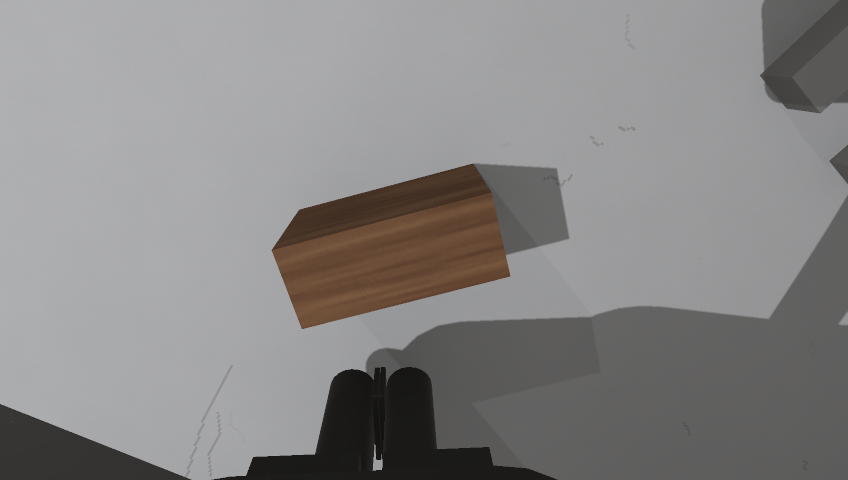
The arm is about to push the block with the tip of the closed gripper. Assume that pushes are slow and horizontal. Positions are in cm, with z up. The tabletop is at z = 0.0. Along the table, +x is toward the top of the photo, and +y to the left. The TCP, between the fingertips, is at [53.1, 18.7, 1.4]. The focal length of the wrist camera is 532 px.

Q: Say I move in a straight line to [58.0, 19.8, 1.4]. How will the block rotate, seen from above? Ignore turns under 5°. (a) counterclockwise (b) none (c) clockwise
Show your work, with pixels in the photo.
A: The push goes from [382, 397] to [334, 243].
In the photo, it goes mostly up.
The center of mass is at [394, 239].
The push's line passes left of the center of mass.
Pushing up, left of the center of mass, turns it clockwise.
Answer: c

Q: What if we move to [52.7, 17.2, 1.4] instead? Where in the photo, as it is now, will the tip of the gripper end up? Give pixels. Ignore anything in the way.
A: [432, 407]

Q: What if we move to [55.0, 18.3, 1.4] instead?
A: [394, 342]

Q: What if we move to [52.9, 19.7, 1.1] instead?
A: [348, 397]

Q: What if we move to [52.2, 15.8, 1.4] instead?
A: [478, 422]

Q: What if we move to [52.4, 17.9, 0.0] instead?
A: [407, 390]
